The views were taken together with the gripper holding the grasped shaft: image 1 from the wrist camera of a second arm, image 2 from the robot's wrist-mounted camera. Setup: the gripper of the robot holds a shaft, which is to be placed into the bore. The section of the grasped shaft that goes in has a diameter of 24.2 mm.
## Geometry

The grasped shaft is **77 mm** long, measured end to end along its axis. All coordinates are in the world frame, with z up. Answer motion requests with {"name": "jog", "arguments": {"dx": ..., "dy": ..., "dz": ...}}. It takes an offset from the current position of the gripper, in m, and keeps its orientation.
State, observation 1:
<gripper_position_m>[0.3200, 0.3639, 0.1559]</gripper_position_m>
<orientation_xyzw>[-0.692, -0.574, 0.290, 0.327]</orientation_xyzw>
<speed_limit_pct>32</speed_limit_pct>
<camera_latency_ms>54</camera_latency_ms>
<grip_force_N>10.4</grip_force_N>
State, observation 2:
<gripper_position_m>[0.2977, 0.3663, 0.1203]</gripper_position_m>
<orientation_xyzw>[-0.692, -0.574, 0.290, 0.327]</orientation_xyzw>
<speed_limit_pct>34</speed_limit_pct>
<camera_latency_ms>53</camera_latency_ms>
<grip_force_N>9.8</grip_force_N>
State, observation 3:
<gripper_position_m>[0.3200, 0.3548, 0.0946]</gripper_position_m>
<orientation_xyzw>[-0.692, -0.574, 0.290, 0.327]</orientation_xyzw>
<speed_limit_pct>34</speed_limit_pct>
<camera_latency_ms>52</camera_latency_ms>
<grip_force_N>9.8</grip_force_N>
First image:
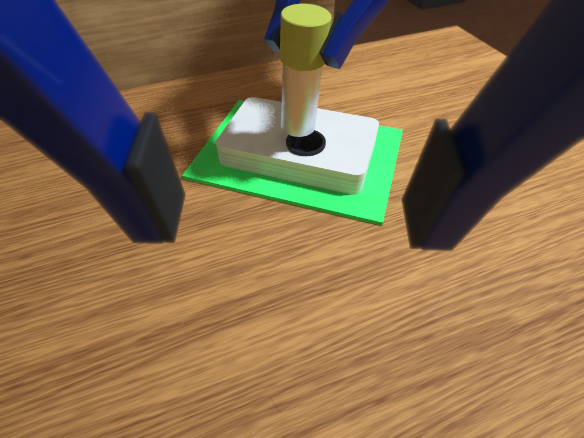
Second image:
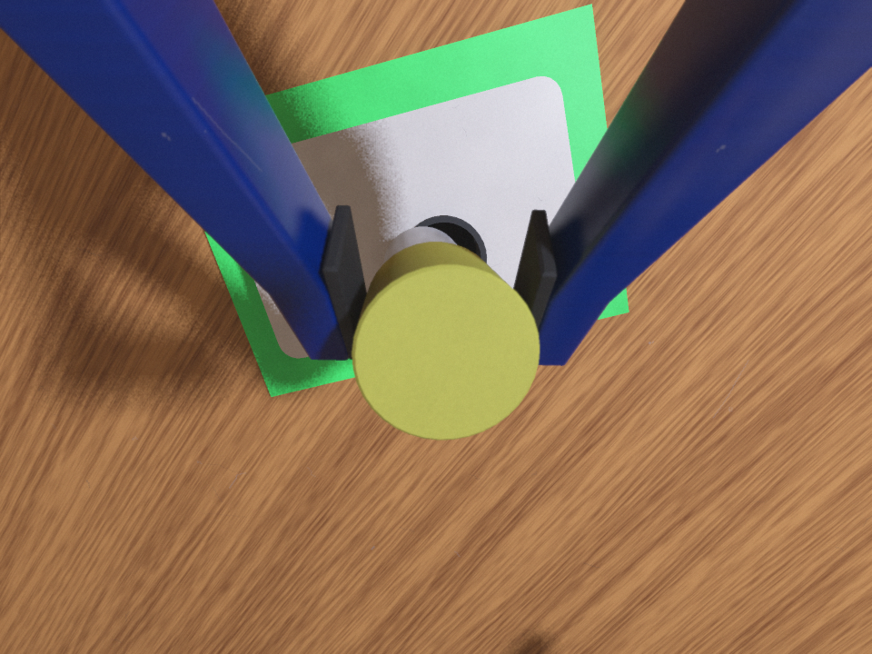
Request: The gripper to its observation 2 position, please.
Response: {"name": "jog", "arguments": {"dx": -0.0223, "dy": 0.0115, "dz": 0.0257}}
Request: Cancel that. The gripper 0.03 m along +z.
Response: {"name": "jog", "arguments": {"dx": 0.0000, "dy": 0.0000, "dz": 0.0300}}
